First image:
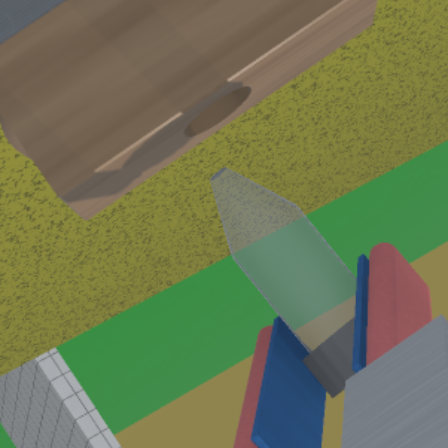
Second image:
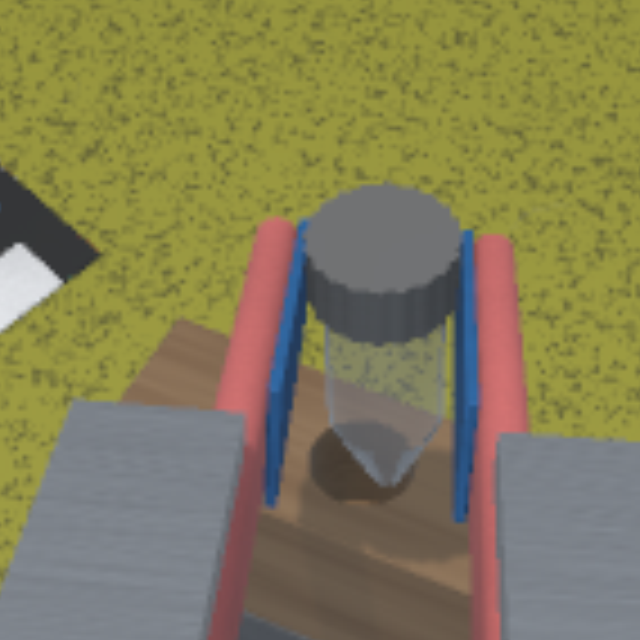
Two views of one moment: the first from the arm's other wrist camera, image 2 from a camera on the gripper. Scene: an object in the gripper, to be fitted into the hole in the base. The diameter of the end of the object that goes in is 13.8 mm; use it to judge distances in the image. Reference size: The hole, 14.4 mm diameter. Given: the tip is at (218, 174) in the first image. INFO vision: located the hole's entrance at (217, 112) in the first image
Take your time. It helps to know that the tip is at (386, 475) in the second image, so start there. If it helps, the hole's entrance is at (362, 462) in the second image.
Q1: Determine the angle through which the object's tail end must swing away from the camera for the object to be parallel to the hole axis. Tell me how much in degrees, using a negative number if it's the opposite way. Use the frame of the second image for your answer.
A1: -1
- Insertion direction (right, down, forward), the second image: [-0.03, 0.68, 0.73]
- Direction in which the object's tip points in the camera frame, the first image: [-0.63, -0.78, 0.04]
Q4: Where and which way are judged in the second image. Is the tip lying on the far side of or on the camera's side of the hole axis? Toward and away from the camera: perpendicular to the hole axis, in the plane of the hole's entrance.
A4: Camera's side
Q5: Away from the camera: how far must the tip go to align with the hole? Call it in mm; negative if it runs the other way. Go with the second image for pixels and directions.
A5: 10
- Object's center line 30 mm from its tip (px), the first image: (331, 314)
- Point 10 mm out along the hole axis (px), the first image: (250, 158)
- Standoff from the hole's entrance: 11 mm
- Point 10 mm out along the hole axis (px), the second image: (365, 414)
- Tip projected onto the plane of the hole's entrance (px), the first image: (182, 122)
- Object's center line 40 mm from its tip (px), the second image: (383, 243)
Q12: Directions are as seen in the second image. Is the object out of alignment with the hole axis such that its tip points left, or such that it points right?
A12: Right
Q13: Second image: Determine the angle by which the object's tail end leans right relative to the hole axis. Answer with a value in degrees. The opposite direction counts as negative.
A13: -4
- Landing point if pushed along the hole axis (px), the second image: (382, 524)
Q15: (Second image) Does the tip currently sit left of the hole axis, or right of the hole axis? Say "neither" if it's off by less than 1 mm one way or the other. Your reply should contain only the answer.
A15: Right
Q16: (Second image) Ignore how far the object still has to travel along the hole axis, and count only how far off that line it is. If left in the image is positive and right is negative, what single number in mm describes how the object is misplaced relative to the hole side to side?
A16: -3 mm
